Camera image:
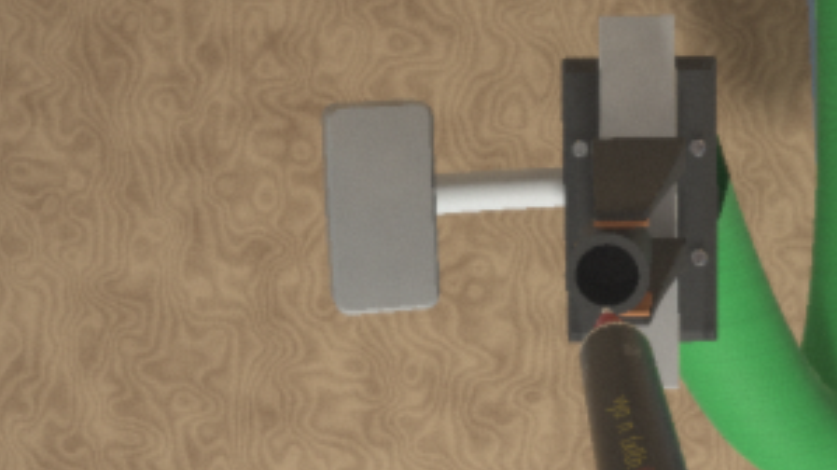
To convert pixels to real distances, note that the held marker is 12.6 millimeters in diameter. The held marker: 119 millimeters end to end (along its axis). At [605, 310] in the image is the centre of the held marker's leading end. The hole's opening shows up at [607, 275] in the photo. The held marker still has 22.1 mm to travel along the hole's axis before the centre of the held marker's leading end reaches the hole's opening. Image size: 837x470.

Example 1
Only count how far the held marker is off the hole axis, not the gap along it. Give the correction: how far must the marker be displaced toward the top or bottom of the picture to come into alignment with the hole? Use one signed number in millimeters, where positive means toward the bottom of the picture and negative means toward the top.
-2.4 mm

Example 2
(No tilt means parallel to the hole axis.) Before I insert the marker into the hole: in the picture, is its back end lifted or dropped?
Dropped
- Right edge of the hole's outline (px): [639, 275]
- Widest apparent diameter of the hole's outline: 64 px
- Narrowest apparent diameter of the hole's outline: 62 px
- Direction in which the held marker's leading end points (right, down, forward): [-0.15, -0.37, 0.92]
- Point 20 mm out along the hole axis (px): [601, 296]
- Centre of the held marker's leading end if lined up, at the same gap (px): [600, 298]
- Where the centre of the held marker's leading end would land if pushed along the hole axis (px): [611, 287]
